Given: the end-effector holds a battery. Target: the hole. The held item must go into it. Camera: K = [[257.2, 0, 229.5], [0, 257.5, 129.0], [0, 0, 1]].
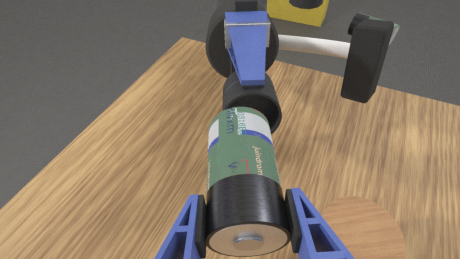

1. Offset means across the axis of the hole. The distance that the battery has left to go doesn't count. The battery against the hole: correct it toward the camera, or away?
away

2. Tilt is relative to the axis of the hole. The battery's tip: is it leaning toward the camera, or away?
toward

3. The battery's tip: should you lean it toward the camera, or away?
away

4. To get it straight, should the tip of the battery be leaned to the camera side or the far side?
Lean it 7.0° to the far side.

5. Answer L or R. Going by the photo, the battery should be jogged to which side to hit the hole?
R

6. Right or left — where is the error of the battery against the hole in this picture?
Left

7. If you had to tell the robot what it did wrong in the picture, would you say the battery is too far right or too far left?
I'd say it's too far left.
